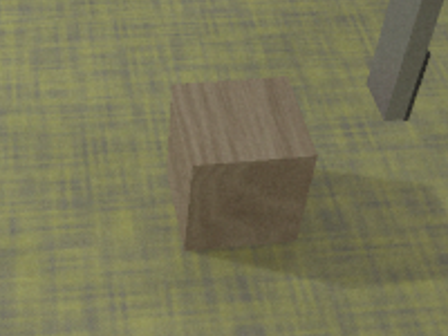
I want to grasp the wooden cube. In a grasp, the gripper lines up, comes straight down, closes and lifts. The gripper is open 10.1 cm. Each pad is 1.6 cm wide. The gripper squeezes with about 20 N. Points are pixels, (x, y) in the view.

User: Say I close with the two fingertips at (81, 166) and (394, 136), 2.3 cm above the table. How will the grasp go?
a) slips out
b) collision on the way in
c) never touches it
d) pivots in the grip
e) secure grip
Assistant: e
